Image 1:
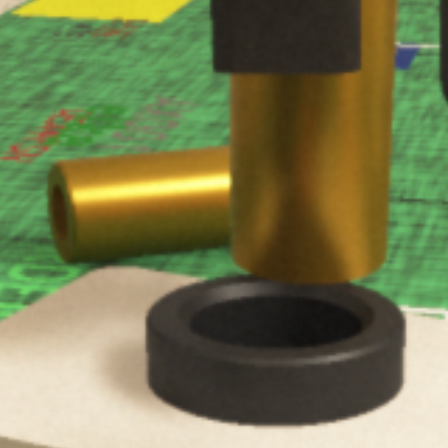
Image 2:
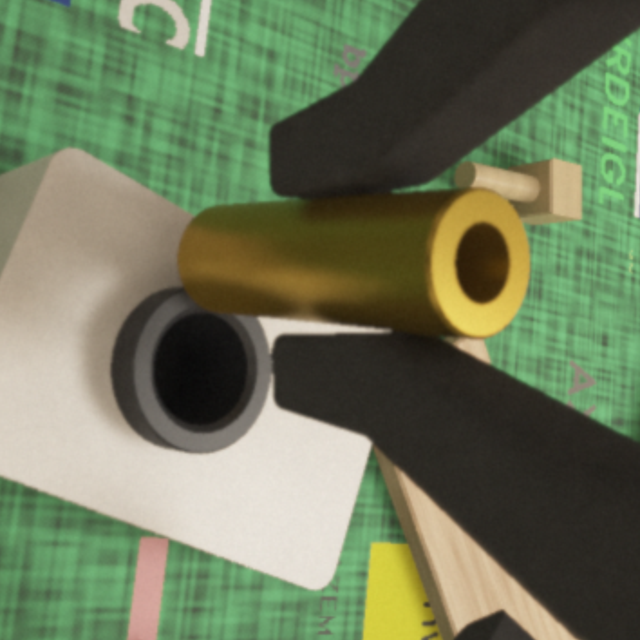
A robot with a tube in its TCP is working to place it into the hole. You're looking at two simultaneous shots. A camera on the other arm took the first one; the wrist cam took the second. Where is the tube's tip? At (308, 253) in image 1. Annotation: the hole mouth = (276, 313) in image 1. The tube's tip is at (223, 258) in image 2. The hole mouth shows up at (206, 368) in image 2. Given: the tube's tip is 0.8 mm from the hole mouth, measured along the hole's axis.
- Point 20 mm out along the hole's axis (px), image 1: (278, 97)
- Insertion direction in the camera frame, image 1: [-0.02, 0.91, 0.41]
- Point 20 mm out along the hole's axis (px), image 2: (293, 373)
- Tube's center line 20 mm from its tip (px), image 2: (312, 260)
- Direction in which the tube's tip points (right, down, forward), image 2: [-0.55, -0.01, 0.84]
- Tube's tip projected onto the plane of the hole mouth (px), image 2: (220, 259)
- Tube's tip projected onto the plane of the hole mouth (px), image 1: (308, 260)
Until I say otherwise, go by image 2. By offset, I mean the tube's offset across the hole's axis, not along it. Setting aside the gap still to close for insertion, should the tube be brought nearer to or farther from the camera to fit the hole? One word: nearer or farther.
nearer
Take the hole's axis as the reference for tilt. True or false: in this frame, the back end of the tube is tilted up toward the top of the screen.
False
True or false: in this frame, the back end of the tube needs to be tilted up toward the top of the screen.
True
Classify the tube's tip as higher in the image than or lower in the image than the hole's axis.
Higher
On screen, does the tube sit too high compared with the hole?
Yes
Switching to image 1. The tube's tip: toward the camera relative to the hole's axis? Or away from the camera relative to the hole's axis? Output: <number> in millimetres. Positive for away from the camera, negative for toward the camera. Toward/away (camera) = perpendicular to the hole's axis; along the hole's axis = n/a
+15.6
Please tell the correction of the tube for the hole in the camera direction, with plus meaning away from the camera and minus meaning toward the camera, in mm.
-15.6 mm
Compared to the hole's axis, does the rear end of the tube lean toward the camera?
Yes
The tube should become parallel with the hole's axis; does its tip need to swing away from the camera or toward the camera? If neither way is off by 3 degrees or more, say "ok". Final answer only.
Toward
